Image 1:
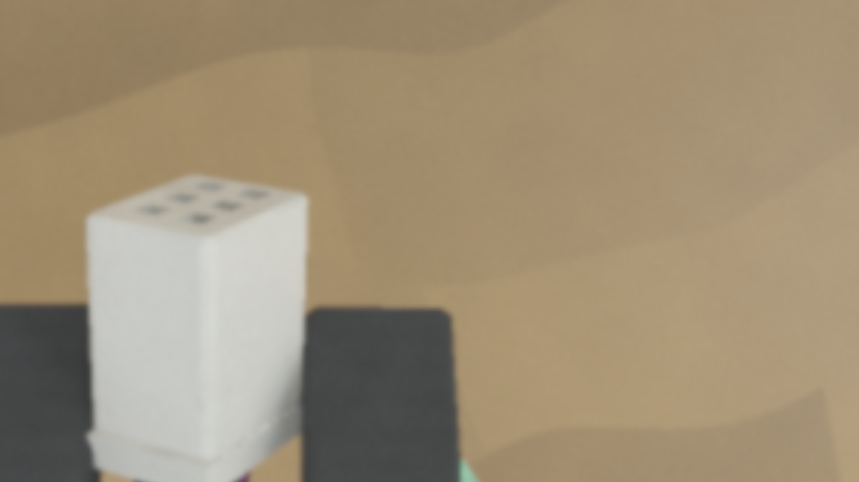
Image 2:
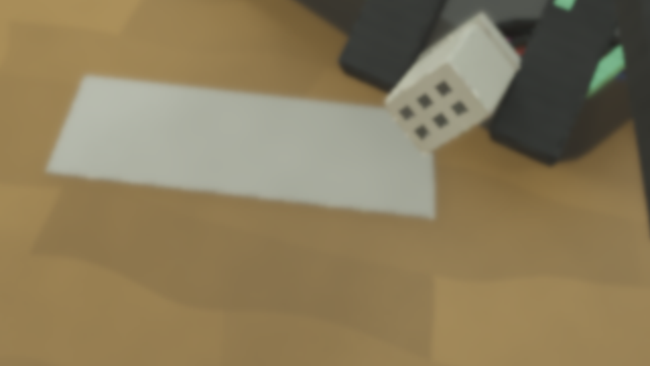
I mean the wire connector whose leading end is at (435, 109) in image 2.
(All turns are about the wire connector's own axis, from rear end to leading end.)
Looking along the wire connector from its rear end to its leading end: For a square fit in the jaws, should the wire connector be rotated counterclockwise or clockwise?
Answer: clockwise

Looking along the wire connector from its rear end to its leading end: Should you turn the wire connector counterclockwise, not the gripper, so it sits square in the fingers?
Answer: no

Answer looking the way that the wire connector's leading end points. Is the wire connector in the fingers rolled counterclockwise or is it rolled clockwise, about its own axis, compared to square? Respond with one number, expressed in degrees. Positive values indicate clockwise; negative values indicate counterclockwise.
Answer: -31
